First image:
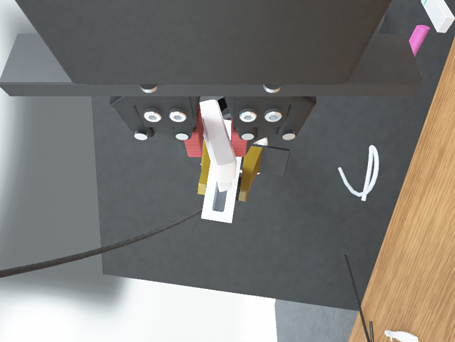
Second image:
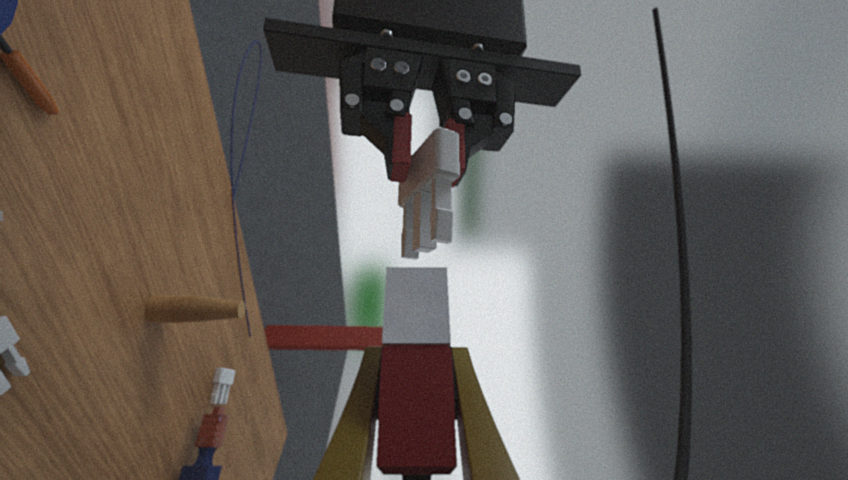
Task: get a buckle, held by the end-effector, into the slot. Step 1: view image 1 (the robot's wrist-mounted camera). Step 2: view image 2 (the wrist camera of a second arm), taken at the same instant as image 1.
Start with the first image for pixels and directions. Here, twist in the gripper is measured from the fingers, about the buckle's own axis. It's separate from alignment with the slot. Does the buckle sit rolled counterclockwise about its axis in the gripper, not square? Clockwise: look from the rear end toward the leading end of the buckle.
yes

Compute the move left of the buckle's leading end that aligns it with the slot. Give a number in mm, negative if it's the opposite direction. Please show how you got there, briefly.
Leading end at [218, 167], slot at [222, 184]
Gap along the axis ≈ 12.8 mm
Pushed straight in, it lands at [219, 171]
Its miss has a component of 2.4 px left
Scale that way ≈ 1.76 px/mm
Offset = 2.4 / 1.76 = 1.4 mm
=> -1.4

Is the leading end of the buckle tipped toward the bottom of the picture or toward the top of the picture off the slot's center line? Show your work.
Leading end at [218, 167]
30 mm back along its center line: [216, 139]
If it were straight, that would be at [215, 156]
The difference has a component of 18.1 px toward the top of the picture
At about 2.28 px/mm, that's 18.1 / 2.28 = 7.9 mm
Its rear end leans asin(7.9 / 30) = 15° that way, so its leading end points toward the bottom of the picture
=> down

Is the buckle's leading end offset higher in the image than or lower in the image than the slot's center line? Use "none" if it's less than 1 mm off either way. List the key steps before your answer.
Leading end at [218, 167], slot at [222, 184]
Gap along the axis ≈ 12.8 mm
Pushed straight in, it lands at [219, 171]
Its miss has a component of 13.4 px toward the top of the picture
Scale that way ≈ 1.75 px/mm
Offset = 13.4 / 1.75 = 7.7 mm
=> higher

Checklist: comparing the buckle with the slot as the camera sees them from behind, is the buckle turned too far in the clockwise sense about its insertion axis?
No
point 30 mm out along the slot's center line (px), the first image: [219, 178]
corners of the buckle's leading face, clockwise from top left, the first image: [206, 148], [217, 145], [231, 189], [219, 192]
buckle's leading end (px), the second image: [424, 250]
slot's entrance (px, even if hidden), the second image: [416, 295]
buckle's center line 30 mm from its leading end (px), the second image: [425, 168]
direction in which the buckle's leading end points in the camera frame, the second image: [-0.02, 0.95, -0.30]
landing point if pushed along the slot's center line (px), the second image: [424, 286]

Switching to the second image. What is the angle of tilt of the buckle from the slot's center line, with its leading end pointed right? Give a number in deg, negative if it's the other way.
-2

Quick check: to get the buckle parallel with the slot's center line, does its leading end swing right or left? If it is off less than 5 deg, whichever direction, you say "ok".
ok
